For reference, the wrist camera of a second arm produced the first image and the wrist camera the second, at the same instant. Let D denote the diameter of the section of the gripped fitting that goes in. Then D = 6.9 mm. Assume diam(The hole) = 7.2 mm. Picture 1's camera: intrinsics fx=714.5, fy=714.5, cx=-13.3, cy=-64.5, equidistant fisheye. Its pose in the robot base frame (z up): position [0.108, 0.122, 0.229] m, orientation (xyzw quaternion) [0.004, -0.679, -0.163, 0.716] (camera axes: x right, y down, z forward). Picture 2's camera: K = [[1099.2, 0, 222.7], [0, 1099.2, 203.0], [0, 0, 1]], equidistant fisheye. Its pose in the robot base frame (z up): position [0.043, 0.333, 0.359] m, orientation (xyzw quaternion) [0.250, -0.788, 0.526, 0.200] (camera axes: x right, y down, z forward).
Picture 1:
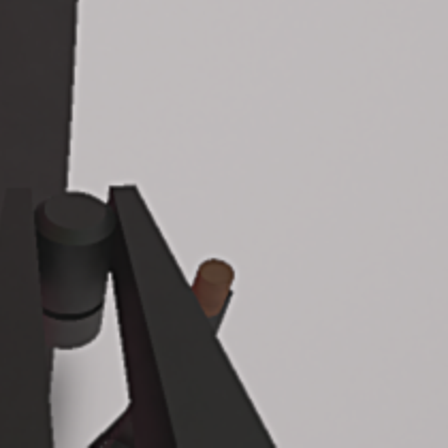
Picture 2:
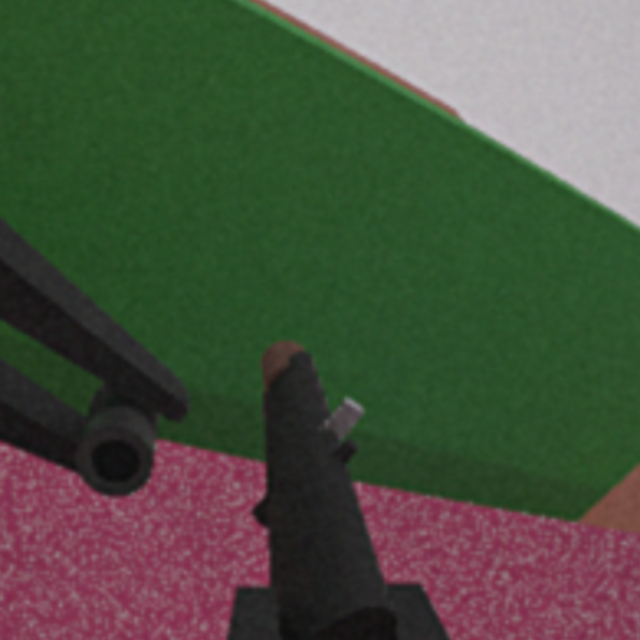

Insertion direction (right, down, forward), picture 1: [0.00, -0.95, -0.30]
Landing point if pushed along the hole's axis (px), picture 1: (218, 266)
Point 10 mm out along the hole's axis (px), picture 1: (60, 360)
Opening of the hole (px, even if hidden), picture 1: (64, 322)
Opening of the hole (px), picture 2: (114, 462)
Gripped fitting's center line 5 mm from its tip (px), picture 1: (209, 289)
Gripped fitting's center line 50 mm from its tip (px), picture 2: (317, 559)
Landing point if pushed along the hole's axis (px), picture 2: (284, 358)

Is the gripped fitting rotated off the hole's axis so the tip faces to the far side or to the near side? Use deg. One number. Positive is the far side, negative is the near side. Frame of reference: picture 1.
-2
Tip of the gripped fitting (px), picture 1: (217, 271)

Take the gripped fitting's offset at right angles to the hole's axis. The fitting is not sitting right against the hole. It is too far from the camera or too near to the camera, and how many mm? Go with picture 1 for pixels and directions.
Too far from the camera, by 19 mm.

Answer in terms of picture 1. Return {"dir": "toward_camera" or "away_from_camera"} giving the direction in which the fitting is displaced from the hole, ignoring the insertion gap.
{"dir": "away_from_camera"}
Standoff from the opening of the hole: 1 mm
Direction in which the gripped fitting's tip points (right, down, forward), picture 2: [-0.02, -0.28, 0.96]

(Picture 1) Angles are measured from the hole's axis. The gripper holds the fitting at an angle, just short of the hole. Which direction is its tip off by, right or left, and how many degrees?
Right, 6 degrees

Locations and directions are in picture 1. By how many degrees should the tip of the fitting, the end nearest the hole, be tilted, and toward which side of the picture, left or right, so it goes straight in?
6° to the left

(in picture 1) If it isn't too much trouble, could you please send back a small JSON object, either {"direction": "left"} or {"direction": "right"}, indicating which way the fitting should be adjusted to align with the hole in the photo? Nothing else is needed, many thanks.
{"direction": "left"}

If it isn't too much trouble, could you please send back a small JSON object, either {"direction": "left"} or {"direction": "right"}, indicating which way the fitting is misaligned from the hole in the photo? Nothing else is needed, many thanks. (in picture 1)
{"direction": "right"}
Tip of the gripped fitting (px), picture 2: (284, 361)

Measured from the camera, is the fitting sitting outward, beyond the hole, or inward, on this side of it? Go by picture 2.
Inward

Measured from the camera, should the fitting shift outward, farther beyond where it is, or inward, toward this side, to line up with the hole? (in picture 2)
Outward

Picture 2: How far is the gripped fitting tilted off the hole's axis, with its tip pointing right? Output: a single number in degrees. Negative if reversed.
0
